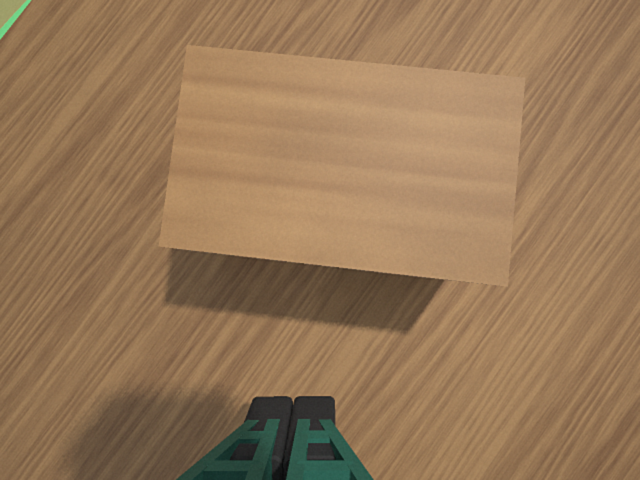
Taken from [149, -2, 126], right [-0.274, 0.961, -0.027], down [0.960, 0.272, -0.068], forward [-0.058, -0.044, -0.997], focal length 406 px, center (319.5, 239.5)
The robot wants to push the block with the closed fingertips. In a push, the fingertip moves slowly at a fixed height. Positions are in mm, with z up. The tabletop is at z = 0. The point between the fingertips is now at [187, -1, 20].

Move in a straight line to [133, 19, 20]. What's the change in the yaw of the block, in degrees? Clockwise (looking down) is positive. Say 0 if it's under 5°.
-24

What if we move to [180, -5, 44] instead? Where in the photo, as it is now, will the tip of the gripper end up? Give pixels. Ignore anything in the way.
[273, 418]

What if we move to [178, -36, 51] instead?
[105, 368]

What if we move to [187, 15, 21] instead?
[355, 434]
